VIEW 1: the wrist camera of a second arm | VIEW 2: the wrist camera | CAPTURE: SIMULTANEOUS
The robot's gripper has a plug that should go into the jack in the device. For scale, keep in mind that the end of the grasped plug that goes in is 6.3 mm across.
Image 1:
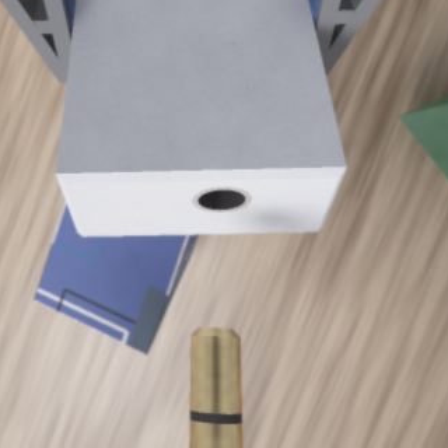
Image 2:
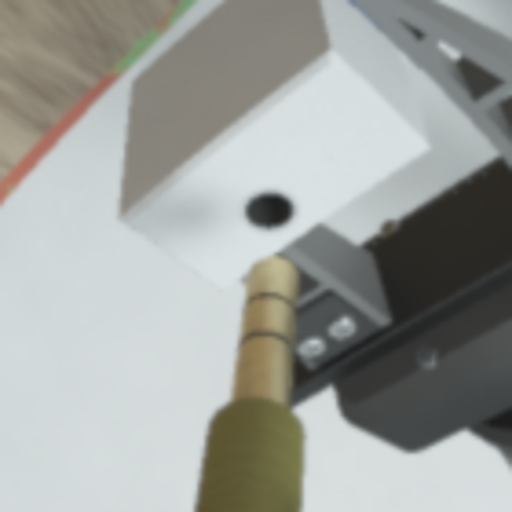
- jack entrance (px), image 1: x=221, y=199
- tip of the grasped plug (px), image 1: x=215, y=328
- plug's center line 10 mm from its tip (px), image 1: x=215, y=420
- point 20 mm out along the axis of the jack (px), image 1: x=233, y=356
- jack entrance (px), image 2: x=269, y=210
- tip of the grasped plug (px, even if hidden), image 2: x=273, y=274
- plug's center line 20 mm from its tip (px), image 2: x=263, y=373
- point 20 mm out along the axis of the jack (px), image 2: x=277, y=313
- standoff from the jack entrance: 16.2 mm
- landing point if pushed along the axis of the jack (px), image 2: x=266, y=193
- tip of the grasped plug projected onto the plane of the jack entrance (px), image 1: x=208, y=207
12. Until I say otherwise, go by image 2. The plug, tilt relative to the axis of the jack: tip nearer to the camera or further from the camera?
further
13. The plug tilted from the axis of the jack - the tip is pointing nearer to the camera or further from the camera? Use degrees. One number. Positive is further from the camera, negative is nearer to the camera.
11.9
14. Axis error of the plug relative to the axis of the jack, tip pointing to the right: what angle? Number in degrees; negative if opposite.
5.4
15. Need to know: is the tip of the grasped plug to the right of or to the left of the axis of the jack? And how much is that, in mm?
0.2 mm left
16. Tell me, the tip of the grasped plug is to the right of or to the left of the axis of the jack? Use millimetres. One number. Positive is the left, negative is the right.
0.2
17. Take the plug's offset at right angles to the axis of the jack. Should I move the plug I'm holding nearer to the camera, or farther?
I should move it farther.
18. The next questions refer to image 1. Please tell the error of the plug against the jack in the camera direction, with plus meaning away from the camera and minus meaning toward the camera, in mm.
+2.5 mm
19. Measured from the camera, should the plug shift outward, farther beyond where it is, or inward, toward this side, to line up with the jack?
Inward
